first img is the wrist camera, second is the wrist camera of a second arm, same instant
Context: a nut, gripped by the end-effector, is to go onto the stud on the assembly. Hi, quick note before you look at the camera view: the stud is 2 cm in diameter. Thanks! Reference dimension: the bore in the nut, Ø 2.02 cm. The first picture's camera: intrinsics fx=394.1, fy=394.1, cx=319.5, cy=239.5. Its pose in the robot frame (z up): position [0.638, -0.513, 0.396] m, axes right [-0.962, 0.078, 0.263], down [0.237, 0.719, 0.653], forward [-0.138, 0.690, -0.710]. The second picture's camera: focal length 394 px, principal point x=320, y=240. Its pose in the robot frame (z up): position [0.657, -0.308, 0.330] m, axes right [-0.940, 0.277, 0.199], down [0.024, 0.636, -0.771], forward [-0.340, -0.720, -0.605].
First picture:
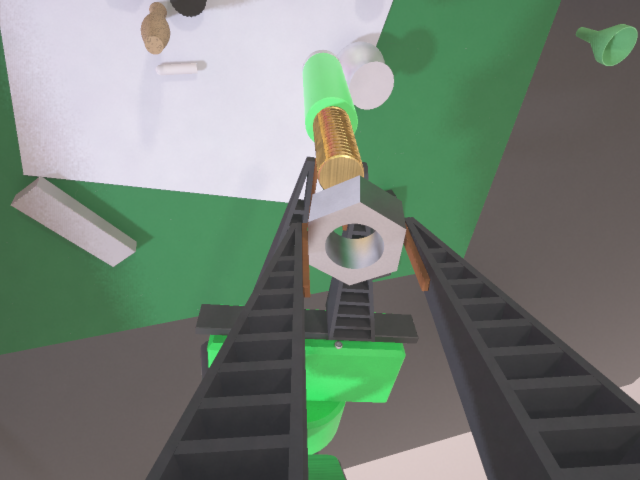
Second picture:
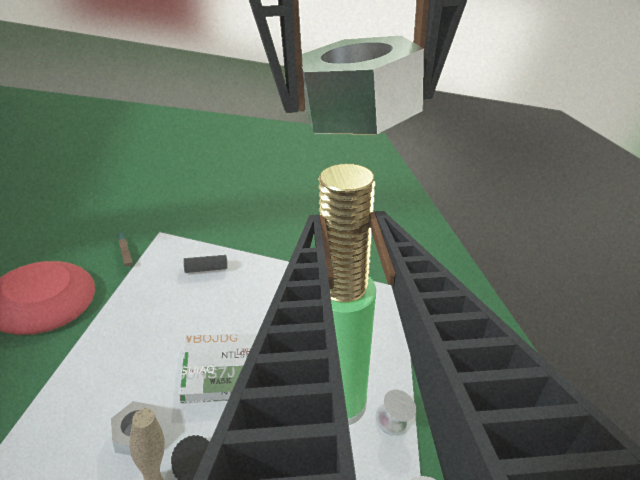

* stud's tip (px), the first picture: x=341, y=176
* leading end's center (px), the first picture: x=354, y=218
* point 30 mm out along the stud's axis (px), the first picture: x=348, y=219
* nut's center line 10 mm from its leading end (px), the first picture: x=354, y=234
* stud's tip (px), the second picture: x=346, y=176
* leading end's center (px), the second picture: x=361, y=111
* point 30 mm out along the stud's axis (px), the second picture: x=348, y=87
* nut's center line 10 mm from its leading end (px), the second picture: x=358, y=78
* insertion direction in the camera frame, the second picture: [0.02, 0.79, 0.61]
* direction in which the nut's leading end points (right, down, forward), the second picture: [0.14, 0.77, 0.62]
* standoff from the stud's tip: 23.7 mm
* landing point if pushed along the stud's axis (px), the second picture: x=358, y=180
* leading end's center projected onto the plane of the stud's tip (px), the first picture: x=347, y=184
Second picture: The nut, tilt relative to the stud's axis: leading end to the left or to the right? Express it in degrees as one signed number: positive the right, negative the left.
7
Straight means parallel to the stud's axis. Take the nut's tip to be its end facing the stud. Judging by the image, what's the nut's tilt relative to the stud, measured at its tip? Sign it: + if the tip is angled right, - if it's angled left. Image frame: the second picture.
7°
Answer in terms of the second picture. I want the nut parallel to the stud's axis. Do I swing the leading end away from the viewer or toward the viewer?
toward
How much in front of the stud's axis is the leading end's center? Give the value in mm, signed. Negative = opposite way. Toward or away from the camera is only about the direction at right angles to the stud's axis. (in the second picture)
3.0
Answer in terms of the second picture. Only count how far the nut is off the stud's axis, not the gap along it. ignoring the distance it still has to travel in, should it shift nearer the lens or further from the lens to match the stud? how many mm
further from the lens, 3.0 mm
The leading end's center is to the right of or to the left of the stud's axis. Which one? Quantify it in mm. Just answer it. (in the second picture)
4.0 mm right
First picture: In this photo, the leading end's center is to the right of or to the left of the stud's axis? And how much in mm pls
2.2 mm right
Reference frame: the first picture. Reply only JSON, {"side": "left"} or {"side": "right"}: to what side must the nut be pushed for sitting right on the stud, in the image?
{"side": "left"}
